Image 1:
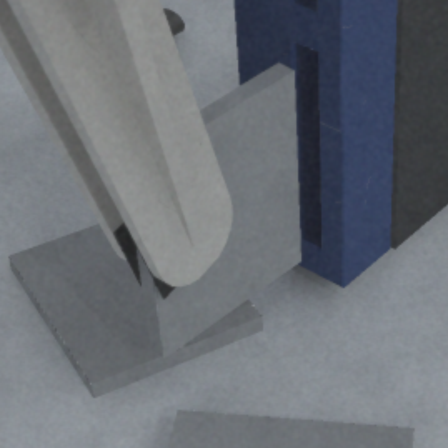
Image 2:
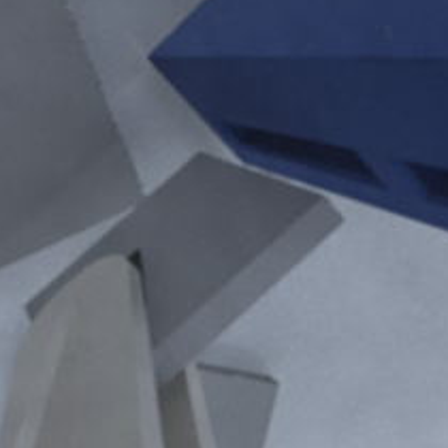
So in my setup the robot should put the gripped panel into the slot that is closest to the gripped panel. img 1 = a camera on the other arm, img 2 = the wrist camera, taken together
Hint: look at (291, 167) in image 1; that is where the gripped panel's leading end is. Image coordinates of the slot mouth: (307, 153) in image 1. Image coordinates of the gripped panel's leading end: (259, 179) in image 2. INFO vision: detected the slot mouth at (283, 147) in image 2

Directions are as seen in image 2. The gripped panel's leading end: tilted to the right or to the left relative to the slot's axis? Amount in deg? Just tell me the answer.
4 degrees right

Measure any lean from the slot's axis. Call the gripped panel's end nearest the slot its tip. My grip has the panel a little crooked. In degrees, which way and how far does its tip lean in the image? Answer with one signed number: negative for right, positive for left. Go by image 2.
-4°

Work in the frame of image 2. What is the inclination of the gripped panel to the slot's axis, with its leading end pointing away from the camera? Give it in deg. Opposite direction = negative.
1

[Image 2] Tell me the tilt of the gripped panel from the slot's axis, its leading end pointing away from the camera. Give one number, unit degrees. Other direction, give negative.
1
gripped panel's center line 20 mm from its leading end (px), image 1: (213, 218)
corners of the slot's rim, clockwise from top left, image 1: (293, 44), (315, 53), (319, 250), (299, 240)
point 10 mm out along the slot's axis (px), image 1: (272, 179)
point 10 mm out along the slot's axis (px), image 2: (231, 201)
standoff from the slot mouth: 5.3 mm
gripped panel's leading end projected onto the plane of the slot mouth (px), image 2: (287, 151)
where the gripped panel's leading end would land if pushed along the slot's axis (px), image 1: (309, 153)

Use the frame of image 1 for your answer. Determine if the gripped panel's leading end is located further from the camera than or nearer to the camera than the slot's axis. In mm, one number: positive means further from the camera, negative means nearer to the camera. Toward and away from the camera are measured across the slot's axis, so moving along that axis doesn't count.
-0.5
